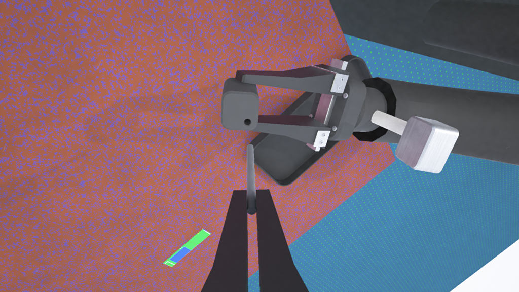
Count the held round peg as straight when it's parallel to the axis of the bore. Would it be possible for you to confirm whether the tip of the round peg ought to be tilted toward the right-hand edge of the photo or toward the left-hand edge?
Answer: It ought to be tilted toward the left-hand edge.
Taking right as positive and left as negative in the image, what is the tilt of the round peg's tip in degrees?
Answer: 2°
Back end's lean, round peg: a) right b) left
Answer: b
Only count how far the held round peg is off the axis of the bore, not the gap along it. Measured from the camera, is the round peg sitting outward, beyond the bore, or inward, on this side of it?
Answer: Outward
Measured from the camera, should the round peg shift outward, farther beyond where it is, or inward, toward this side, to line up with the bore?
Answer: Inward
